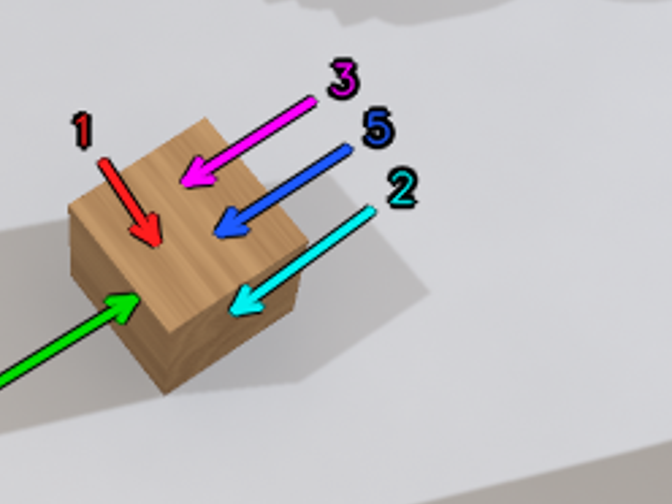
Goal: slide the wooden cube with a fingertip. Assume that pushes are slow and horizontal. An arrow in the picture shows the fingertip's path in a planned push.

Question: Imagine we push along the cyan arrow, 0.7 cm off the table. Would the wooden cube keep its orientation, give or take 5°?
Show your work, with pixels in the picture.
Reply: The push goes from (370, 211) to (235, 310).
In the picture, it goes mostly left.
The center of mass is at (184, 259). Projected to the push's height, it's at (182, 283).
The push's line passes below the center of mass.
Pushing left, below the center of mass, turns it clockwise.
Answer: No.
